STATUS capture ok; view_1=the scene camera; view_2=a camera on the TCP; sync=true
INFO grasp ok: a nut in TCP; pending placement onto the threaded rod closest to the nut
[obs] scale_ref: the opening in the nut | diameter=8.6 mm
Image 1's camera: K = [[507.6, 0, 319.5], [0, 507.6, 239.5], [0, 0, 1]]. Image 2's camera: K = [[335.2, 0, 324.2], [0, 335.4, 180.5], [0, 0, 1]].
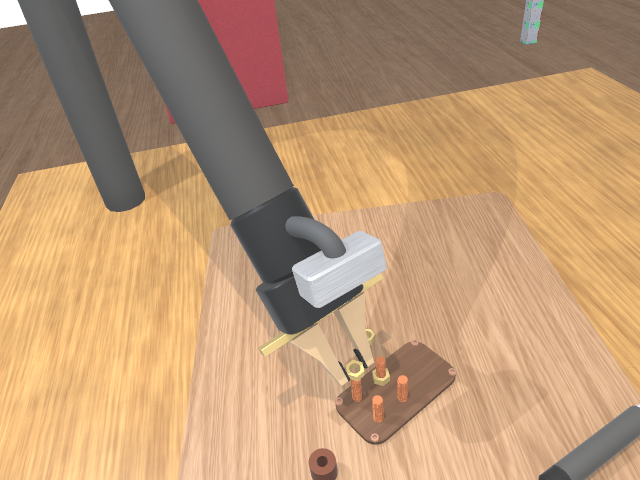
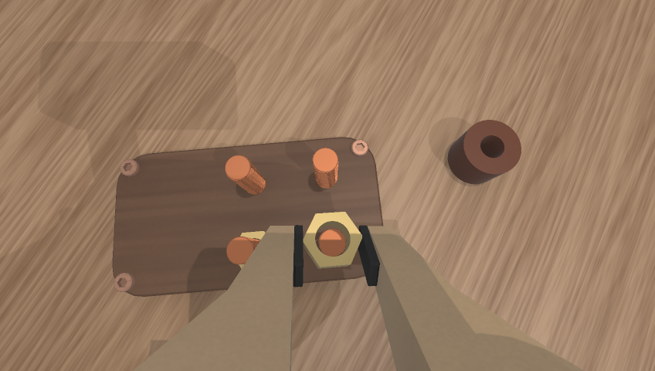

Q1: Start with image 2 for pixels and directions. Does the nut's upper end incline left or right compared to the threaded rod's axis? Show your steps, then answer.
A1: Lower end at [330, 242]
10 mm back along its center line: [334, 236]
If it were straight, that would be at [330, 240]
The difference has a component of 4.2 px right
At about 4.3 px/mm, that's 4.2 / 4.3 = 1.0 mm
Its upper end leans asin(1.0 / 10) = 6° that way, so its lower end points left
=> right
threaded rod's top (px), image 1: [355, 379]
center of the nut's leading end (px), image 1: [355, 372]
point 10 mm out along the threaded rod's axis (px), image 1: [354, 371]
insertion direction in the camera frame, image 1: [0.10, 0.77, 0.63]
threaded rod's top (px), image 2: [332, 242]
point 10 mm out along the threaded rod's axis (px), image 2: [332, 240]
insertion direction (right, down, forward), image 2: [0.02, 0.22, 0.98]
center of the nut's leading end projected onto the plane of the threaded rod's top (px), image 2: [330, 243]
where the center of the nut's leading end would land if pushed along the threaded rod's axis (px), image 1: [355, 378]
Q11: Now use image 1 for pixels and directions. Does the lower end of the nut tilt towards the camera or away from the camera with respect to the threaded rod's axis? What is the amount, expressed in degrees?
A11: away, 8°
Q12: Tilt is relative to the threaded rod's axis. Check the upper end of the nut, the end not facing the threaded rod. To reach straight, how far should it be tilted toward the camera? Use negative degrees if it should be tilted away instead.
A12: -8°
